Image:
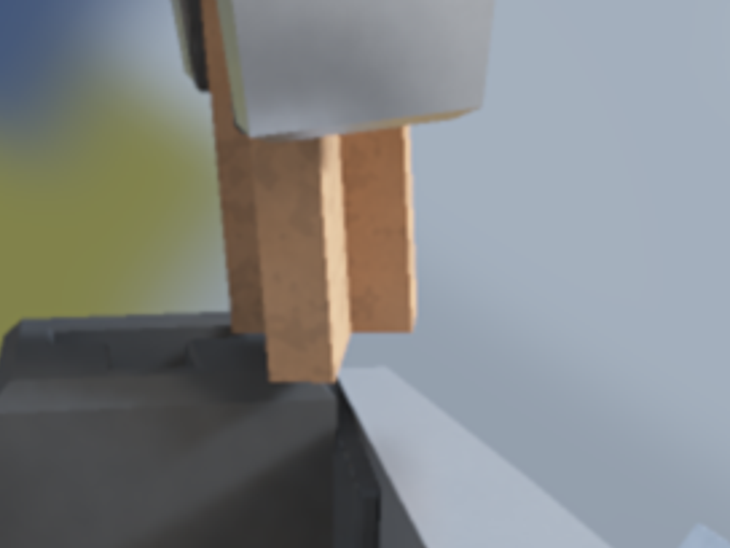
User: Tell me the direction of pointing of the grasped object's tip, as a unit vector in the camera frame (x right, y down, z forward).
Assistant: [0.10, 0.94, 0.33]

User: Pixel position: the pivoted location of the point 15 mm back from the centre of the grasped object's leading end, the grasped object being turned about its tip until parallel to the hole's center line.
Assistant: [316, 177]

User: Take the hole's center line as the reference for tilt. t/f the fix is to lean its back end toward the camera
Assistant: false

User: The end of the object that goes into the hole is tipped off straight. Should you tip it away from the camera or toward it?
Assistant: toward

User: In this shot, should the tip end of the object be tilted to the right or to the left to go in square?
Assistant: It should be tilted to the left.

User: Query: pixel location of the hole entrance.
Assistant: [148, 343]

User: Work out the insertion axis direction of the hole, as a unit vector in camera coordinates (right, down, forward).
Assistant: [0.02, 0.98, 0.19]

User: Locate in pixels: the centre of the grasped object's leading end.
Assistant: [316, 344]

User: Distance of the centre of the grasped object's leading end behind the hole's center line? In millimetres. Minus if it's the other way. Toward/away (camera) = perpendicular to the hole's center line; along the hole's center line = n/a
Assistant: -8.0

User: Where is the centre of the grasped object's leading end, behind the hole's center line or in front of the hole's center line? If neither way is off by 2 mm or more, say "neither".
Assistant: In front

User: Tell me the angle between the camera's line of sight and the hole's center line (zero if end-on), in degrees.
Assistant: 77.0 deg

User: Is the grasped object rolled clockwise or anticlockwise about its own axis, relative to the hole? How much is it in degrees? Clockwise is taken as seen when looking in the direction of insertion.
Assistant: Clockwise, 19.8 deg

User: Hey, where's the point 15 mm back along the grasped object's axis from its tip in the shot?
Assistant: [305, 182]

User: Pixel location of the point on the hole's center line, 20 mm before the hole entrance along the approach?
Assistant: [143, 136]

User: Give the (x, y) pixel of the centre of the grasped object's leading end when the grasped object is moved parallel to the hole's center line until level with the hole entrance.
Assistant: [316, 361]
